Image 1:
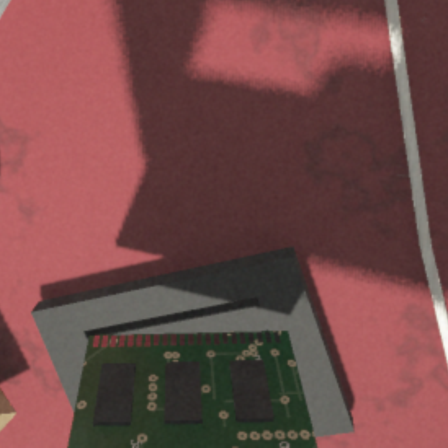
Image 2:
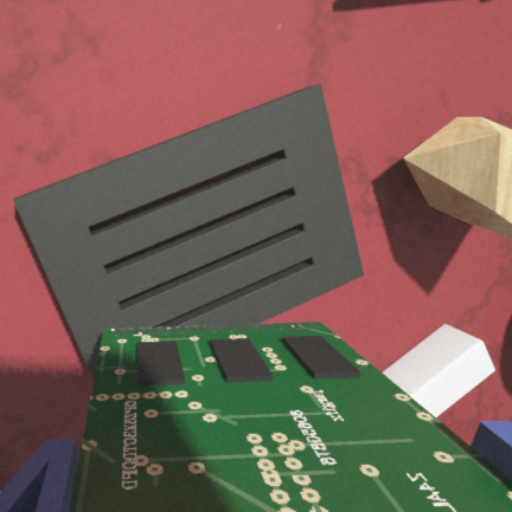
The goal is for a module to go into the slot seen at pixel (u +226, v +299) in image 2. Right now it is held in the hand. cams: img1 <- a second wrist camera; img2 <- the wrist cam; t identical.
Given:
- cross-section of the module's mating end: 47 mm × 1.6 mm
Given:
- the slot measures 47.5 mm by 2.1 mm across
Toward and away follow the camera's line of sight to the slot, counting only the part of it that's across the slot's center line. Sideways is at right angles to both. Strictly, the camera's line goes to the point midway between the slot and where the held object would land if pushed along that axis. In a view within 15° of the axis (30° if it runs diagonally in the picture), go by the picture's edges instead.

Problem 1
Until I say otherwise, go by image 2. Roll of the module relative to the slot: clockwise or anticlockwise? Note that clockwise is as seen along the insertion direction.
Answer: clockwise
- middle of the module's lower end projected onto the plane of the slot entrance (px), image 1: (194, 312)
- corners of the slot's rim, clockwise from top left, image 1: (84, 331), (256, 297), (259, 305), (86, 338)
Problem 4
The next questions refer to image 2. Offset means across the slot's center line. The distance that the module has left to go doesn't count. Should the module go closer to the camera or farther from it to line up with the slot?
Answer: Farther
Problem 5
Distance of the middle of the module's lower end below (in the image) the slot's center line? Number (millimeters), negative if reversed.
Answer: 7
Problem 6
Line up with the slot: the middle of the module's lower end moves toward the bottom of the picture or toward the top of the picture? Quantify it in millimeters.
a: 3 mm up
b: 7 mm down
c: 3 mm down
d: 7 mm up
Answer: d
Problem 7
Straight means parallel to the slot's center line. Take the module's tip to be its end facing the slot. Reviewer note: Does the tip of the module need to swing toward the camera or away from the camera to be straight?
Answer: The tip needs to swing 10° toward the camera.
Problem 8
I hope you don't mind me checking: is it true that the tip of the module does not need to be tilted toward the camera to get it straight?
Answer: No
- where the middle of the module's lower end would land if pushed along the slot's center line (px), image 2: (199, 313)
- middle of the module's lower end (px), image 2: (212, 328)
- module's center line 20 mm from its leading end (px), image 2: (233, 372)
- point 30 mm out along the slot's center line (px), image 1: (137, 413)
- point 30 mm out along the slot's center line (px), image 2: (297, 362)
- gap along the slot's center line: 8 mm
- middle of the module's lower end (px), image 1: (188, 335)
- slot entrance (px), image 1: (168, 319)
